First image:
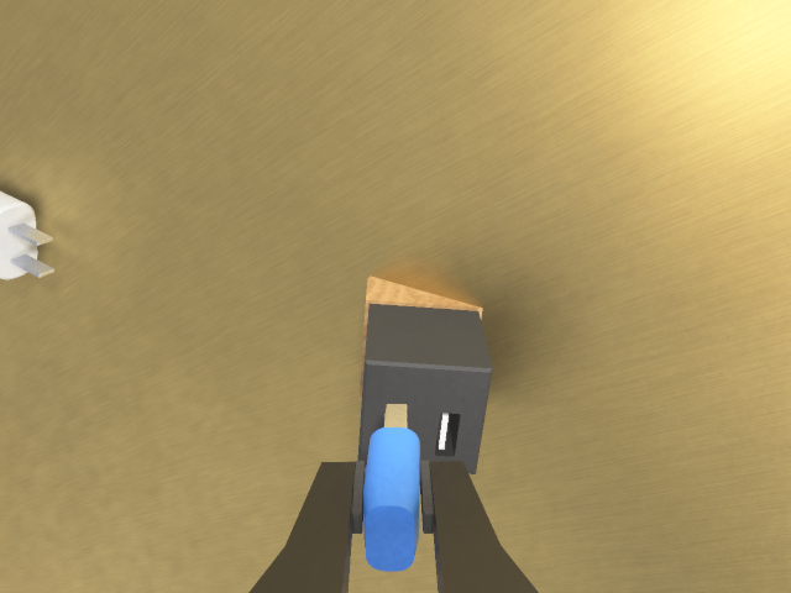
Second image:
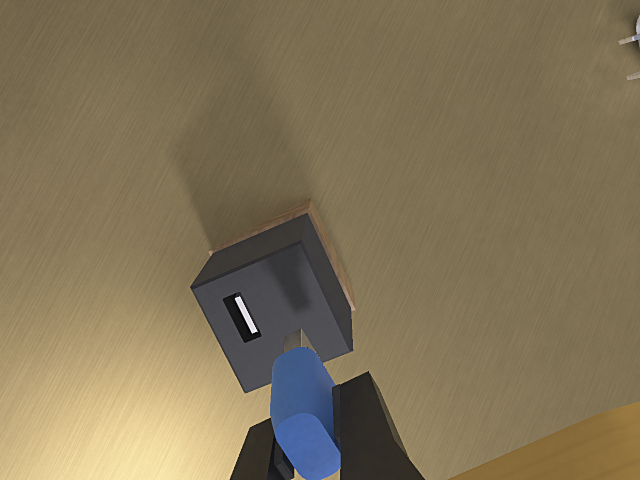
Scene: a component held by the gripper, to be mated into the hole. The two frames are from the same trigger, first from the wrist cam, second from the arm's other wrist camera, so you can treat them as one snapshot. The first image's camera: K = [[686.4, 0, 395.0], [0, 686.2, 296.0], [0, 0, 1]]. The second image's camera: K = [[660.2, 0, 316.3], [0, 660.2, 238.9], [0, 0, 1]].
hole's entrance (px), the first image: (447, 435)
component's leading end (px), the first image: (396, 428)
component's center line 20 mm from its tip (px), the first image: (393, 486)
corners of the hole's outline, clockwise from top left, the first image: (440, 412), (460, 414), (454, 456), (434, 455)
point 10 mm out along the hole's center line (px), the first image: (450, 462)
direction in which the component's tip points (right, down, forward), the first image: [0.04, -0.36, 0.93]
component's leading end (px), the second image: (305, 353)
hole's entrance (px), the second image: (242, 317)
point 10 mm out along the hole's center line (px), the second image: (235, 334)
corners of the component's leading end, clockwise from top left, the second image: (283, 336), (301, 327), (327, 370), (309, 379)
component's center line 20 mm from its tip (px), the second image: (307, 402)
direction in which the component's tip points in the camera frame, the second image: [-0.03, -0.30, 0.95]
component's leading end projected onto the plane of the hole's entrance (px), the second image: (308, 332)
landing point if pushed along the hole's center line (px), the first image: (396, 397)

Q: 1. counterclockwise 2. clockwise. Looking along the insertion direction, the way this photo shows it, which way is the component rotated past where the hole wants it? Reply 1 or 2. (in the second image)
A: 1

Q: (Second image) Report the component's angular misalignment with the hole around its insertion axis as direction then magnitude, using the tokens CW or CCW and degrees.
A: CCW 5

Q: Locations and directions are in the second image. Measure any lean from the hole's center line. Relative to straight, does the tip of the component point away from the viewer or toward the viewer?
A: toward

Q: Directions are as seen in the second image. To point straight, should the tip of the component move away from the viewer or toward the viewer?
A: away

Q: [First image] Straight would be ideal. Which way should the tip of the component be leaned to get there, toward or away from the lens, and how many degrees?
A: Toward the lens, 4°

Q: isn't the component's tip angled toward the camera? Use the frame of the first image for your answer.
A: no
